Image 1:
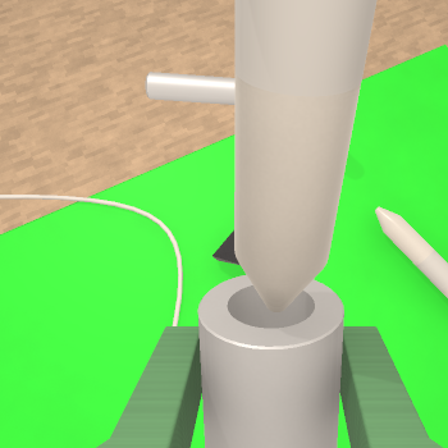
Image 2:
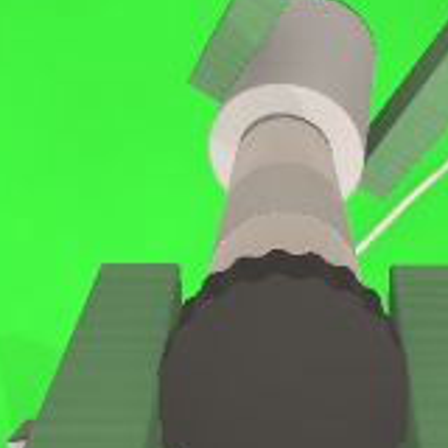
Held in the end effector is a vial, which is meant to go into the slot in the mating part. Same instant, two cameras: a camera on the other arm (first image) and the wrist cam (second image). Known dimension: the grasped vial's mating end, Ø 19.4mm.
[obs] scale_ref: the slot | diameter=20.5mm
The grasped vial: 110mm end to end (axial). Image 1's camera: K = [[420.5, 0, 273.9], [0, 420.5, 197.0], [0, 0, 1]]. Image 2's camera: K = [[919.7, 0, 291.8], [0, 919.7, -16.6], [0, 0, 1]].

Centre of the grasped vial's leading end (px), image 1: (276, 303)
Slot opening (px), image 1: (271, 303)
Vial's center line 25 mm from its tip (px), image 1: (284, 219)
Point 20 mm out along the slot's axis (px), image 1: (271, 222)
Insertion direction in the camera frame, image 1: [0.00, 0.96, 0.27]
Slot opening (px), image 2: (285, 155)
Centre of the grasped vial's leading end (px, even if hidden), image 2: (284, 148)
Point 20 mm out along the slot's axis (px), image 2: (270, 209)
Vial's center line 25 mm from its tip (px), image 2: (283, 177)
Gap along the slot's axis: 1.0 mm
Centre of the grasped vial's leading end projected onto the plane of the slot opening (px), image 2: (284, 145)
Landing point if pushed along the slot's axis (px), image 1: (276, 307)
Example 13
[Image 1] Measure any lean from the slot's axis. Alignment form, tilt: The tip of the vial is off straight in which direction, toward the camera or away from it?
The tip is off straight by 20° away from the camera.
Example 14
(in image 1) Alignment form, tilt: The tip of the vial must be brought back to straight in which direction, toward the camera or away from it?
The tip must be brought back 20° toward the camera.
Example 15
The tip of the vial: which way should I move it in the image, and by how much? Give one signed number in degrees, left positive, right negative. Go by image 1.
-3°
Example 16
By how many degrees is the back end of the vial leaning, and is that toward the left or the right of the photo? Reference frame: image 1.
3°, toward the right.
